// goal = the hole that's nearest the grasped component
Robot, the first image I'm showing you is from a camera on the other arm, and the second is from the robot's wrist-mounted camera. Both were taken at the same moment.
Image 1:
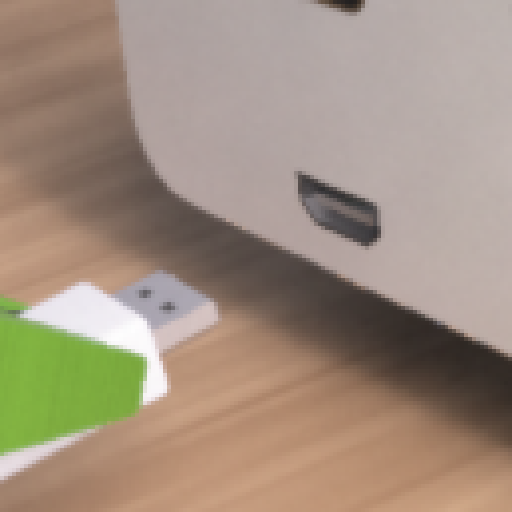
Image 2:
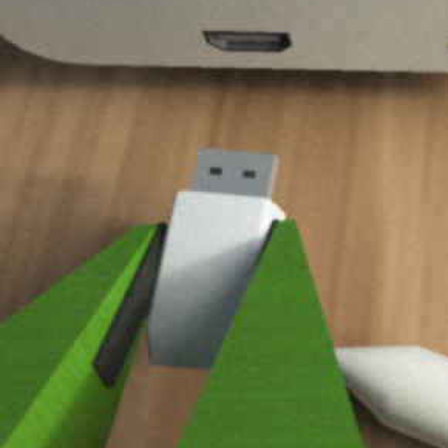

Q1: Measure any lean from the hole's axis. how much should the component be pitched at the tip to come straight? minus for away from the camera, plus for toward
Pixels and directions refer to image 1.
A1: -10°
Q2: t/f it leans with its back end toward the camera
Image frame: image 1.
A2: false
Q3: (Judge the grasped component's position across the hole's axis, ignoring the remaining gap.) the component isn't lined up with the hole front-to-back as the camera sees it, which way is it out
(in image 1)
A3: back, away from the camera
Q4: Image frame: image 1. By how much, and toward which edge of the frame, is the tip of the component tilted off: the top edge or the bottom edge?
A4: 4° toward the top edge
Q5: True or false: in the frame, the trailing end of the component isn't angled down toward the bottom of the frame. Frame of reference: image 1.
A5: False
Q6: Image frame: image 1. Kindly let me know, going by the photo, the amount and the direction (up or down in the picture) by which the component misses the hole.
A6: Down, 3.1 mm
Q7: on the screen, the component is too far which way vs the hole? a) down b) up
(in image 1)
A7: a
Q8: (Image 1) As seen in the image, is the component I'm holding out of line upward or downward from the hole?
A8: downward
